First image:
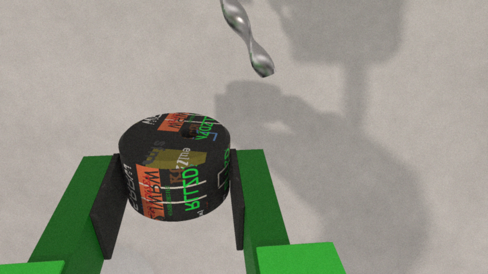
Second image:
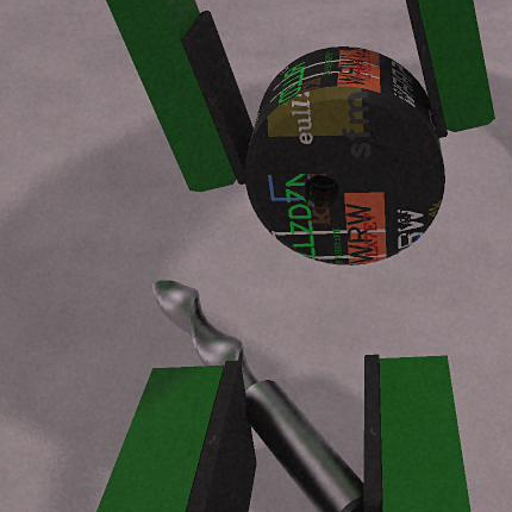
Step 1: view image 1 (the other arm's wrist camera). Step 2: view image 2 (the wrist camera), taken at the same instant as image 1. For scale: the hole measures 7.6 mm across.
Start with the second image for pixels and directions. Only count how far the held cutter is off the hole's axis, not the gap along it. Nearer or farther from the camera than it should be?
farther

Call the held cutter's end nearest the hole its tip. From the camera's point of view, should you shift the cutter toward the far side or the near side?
The near side

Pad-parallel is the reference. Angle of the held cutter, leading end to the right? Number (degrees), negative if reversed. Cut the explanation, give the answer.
-32

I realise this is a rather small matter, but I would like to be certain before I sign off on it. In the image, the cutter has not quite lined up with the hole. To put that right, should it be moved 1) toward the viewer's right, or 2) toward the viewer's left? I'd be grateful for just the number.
1

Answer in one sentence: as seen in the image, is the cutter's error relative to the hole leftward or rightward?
Its error is leftward.

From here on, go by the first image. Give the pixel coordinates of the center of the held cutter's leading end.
(268, 74)

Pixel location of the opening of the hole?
(189, 133)

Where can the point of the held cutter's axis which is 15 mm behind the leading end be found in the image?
(247, 36)

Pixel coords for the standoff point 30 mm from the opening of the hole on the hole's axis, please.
(184, 52)

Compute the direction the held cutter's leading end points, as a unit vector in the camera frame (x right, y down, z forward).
[0.51, 0.78, 0.36]

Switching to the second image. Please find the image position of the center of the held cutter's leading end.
(169, 288)

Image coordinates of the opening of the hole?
(321, 192)

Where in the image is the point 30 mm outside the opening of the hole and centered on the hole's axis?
(313, 274)

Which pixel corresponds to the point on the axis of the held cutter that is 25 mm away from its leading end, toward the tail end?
(227, 359)

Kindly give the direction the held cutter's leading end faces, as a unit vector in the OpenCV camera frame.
[-0.61, -0.49, 0.63]

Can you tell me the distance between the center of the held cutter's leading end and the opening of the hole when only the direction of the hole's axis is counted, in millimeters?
21.9

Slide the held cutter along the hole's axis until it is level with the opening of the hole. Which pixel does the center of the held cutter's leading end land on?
(190, 227)

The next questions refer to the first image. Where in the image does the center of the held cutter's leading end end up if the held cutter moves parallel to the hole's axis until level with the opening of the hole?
(264, 129)

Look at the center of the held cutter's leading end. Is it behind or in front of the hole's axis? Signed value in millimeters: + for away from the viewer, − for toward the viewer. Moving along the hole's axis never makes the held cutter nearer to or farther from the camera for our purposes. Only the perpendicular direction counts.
3.3

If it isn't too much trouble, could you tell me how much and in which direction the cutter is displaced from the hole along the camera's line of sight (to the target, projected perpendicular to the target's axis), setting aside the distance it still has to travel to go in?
3.3 mm away from the camera
